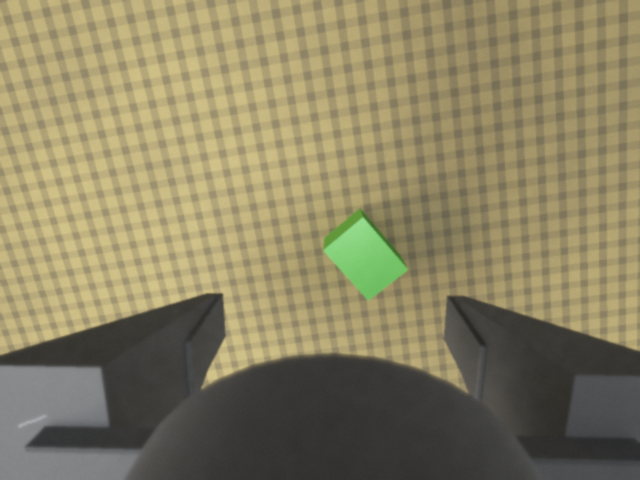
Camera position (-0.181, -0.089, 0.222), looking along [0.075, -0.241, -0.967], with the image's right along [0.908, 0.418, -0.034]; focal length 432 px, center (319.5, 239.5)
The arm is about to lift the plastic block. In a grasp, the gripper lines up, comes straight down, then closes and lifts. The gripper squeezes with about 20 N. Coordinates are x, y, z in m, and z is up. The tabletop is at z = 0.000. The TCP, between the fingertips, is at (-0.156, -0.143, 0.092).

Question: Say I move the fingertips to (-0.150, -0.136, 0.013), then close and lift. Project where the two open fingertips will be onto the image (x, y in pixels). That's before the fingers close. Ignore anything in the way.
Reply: (279, 243) and (424, 244)

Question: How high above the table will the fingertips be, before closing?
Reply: 0.013 m

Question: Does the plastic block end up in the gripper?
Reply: Yes
